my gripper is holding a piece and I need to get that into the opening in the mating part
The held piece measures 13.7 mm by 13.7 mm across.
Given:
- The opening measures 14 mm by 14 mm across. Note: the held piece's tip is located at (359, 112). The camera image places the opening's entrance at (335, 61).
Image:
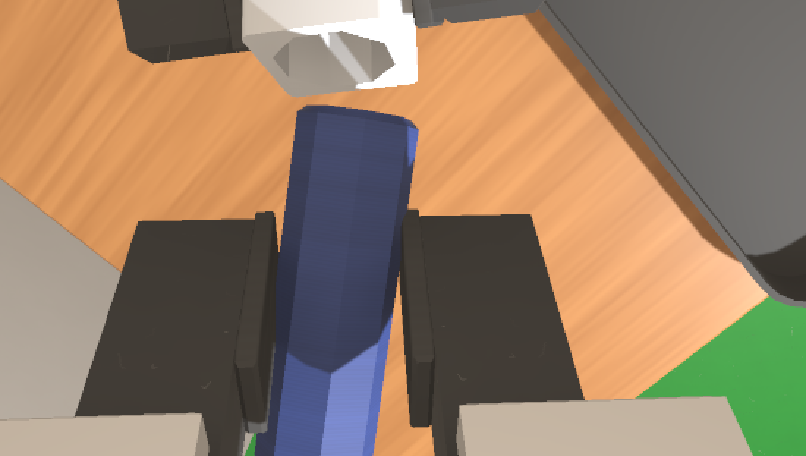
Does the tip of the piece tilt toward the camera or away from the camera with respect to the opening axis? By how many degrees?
toward, 20 degrees

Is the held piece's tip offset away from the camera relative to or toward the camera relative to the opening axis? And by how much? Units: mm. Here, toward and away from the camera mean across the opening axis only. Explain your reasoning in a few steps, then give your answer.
Tip at (359, 112), opening at (335, 61)
Gap along the axis ≈ 7.1 mm
Pushed straight in, it lands at (358, 58)
Its miss has a component of 2.6 px toward the camera
Scale that way ≈ 3.77 px/mm
Offset = 2.6 / 3.77 = 0.7 mm
Answer: toward, 0.7 mm

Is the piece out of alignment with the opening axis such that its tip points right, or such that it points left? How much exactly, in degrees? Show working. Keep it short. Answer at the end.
Tip at (359, 112)
30 mm back along its center line: (327, 355)
If it were straight, that would be at (365, 363)
The difference has a component of 38.3 px left
At about 8.51 px/mm, that's 38.3 / 8.51 = 4.5 mm
Its back end leans asin(4.5 / 30) = 9° that way, so its tip points right
Answer: right, 9 degrees
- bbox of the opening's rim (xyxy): [275, 31, 394, 86]
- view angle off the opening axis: 64 degrees
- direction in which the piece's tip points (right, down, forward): [0.14, -0.98, -0.10]
